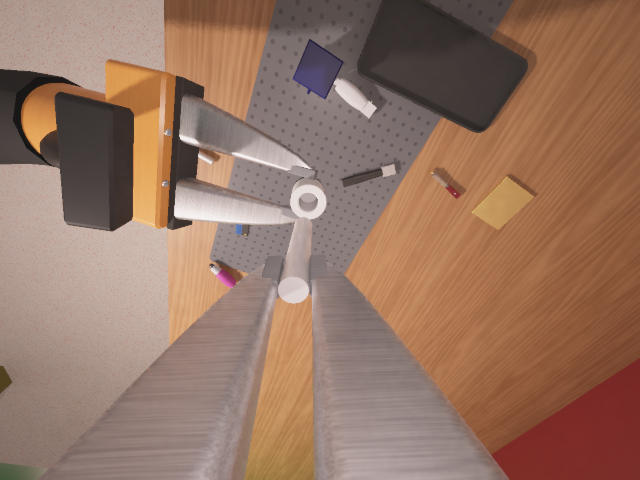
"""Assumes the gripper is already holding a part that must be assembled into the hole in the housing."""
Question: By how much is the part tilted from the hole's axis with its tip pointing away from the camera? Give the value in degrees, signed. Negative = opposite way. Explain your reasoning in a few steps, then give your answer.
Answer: If it were straight, the part would be seen about 22° from end-on
It's seen about 18° from end-on
Its tail end leans 22 - 18 = 4° nearer to the camera, so its tip points further from the camera
Answer: 4
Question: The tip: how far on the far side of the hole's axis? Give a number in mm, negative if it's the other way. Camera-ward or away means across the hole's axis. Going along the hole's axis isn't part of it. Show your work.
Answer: Tip at [303, 225], hole at [308, 202]
Gap along the axis ≈ 16.1 mm
Pushed straight in, it lands at [303, 215]
Its miss has a component of 13.3 px further from the camera
Scale that way ≈ 1.51 px/mm
Offset = 13.3 / 1.51 = 8.8 mm
Answer: 8.8
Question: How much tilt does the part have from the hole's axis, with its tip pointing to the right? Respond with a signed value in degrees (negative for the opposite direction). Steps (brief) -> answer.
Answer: Tip at [303, 225]
50 mm back along its center line: [297, 264]
If it were straight, that would be at [301, 272]
The difference has a component of 4.2 px to the left
At about 2.49 px/mm, that's 4.2 / 2.49 = 1.7 mm
Its tail end leans asin(1.7 / 50) = 2° that way, so its tip points to the right
Answer: 2
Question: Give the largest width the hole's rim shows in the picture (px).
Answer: 20 px
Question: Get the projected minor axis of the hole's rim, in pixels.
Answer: 19 px
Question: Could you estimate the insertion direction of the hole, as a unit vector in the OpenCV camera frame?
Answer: [-0.04, -0.43, 0.90]
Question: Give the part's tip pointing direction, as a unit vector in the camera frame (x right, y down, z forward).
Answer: [-0.01, -0.36, 0.93]
